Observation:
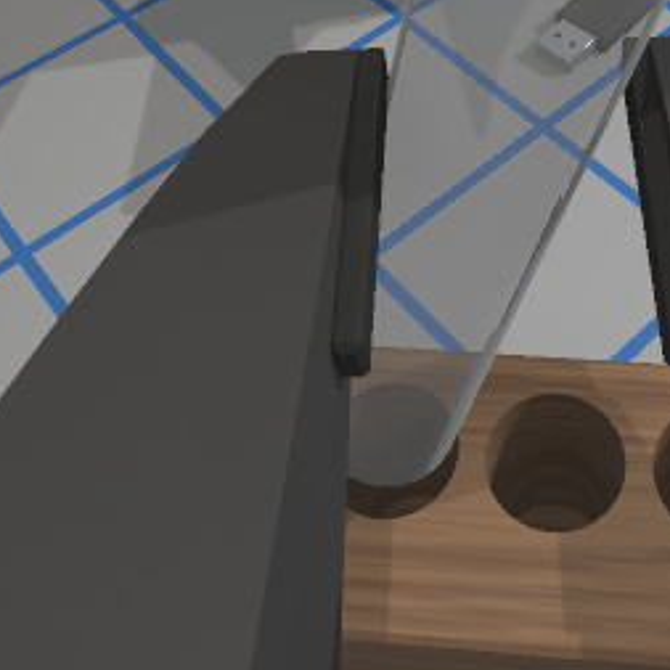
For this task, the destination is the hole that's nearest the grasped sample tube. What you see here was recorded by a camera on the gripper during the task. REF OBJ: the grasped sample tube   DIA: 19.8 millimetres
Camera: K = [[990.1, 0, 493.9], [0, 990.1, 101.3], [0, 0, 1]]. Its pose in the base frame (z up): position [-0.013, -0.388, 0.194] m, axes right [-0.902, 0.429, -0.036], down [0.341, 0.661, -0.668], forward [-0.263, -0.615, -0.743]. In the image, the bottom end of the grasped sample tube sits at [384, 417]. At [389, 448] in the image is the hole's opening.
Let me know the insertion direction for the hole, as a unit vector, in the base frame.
[0.00, 0.00, -1.00]
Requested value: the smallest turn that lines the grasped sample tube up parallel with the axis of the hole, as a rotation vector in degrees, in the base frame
[6, 14, 0]
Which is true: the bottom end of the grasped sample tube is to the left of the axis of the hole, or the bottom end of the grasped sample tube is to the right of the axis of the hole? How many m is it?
0.0005 m right
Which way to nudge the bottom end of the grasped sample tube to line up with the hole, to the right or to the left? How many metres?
0.0005 m left
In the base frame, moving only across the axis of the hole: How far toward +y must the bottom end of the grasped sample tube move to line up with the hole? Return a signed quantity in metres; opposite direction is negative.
-0.0009
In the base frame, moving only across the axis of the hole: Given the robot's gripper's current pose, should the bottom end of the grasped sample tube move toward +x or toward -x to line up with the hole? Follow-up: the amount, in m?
0.0004 m +x
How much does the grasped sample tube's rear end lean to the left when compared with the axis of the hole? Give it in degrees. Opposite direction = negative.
-15
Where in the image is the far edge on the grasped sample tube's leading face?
[370, 359]
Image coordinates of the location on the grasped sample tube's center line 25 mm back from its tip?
[416, 327]
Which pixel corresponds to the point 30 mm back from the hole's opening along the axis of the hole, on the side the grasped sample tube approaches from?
[362, 350]
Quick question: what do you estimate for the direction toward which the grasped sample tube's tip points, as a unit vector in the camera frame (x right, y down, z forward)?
[-0.23, 0.66, 0.71]
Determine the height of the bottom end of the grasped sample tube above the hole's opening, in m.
0.0119
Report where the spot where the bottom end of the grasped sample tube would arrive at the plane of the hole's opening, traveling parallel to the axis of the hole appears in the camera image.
[394, 452]
